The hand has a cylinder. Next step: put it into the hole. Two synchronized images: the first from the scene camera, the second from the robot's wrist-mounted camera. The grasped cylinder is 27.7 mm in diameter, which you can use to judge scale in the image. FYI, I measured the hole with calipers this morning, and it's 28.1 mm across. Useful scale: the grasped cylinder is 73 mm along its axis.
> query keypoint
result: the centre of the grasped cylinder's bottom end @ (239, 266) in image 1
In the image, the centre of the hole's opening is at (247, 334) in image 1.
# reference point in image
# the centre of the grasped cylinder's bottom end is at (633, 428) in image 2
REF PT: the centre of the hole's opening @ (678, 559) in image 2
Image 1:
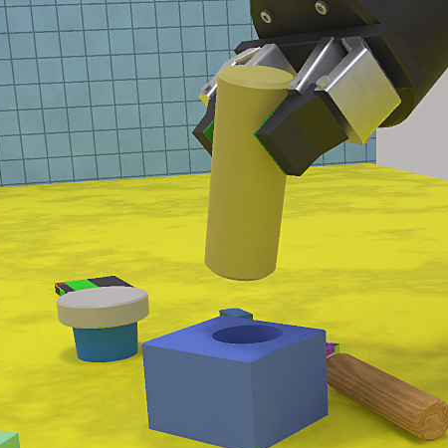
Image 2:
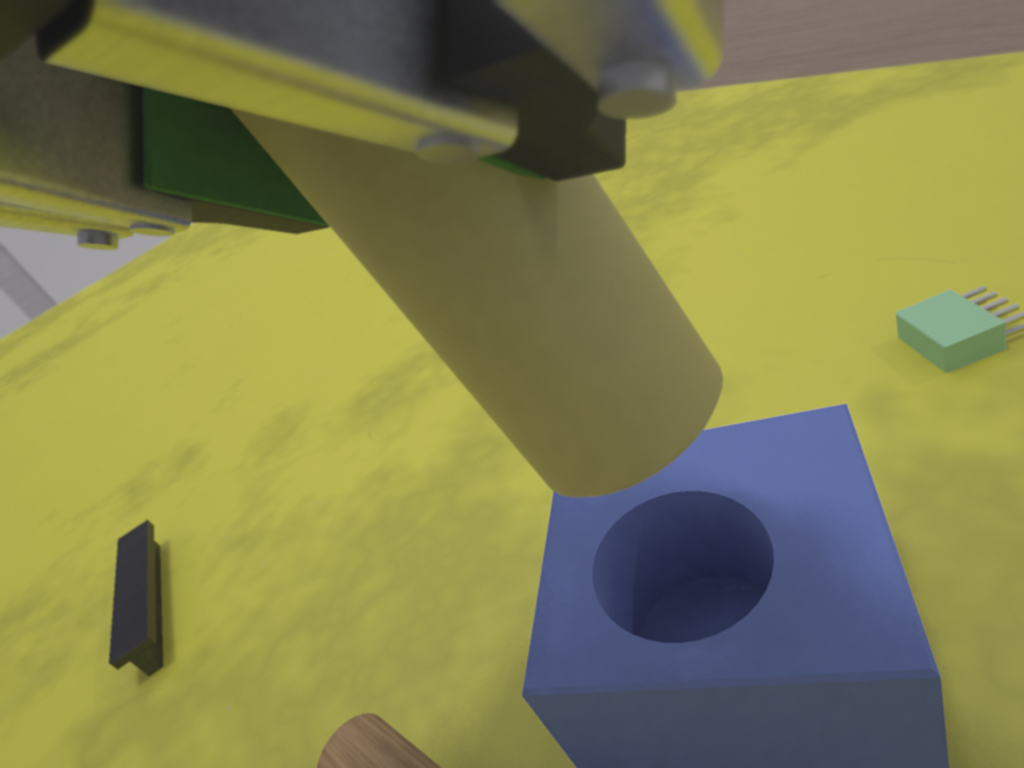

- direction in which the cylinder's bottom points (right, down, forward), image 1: [-0.10, 0.86, 0.51]

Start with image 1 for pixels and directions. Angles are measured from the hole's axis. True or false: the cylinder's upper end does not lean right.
false

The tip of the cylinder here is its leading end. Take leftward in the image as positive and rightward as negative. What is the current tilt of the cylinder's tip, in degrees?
8°
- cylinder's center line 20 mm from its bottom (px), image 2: (548, 314)

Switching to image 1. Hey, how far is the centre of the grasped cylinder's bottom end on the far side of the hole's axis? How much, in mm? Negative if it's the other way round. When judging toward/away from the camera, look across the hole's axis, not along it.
0

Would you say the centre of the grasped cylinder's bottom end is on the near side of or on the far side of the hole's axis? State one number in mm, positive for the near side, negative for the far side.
0
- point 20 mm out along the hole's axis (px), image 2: (641, 471)
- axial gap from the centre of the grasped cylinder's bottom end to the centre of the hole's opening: 27 mm
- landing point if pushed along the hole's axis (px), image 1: (243, 334)

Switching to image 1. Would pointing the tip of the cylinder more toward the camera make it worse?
No

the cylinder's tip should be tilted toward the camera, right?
yes
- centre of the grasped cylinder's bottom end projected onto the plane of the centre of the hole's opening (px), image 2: (684, 552)
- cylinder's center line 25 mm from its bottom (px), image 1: (245, 205)
